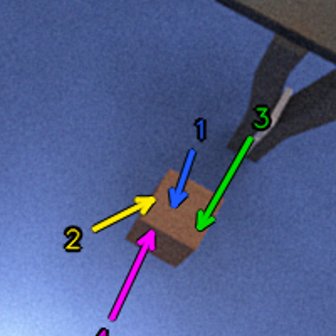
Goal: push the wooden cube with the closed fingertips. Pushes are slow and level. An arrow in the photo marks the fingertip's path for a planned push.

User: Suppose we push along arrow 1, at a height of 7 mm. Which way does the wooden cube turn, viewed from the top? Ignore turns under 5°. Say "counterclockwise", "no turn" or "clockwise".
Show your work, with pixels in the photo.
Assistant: The push goes from (192, 151) to (174, 204).
In the photo, it goes mostly down.
The center of mass is at (172, 219). Projected to the push's height, it's at (167, 225).
The push's line passes through the center of mass.
Pushing down, through the center of mass, slides it with almost no turn.
Answer: no turn
